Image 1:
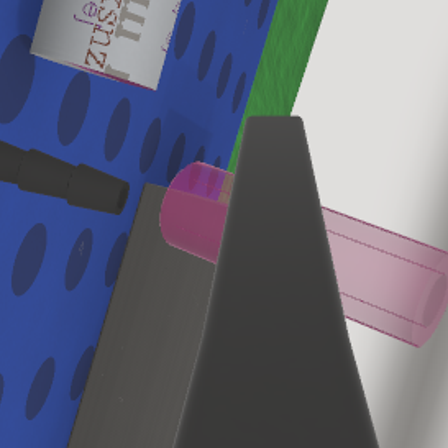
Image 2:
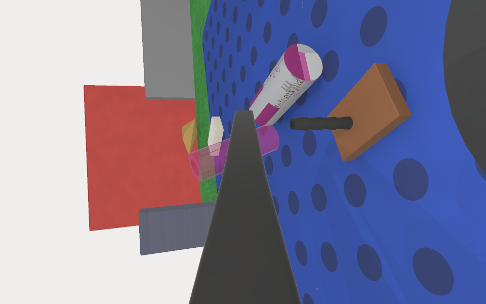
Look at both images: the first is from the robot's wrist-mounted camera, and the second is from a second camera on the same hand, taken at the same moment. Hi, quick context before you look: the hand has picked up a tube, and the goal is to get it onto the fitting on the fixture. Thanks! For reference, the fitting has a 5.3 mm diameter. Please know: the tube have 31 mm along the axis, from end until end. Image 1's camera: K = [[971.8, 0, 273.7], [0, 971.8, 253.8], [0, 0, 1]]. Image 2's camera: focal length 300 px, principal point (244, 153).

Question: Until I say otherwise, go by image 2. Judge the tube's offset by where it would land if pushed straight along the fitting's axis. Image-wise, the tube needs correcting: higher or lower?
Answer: Higher
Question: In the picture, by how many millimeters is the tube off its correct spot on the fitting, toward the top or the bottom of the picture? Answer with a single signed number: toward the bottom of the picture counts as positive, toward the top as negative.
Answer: +4.6 mm
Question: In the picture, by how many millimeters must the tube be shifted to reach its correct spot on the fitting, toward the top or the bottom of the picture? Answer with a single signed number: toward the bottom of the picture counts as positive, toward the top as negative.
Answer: -4.6 mm
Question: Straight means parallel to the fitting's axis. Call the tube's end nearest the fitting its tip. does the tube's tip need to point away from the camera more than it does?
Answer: no
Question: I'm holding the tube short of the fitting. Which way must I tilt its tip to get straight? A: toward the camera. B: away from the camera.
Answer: A
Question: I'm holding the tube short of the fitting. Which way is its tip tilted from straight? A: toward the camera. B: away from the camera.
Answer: B
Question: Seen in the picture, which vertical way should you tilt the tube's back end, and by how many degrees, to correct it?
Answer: Up, 17°
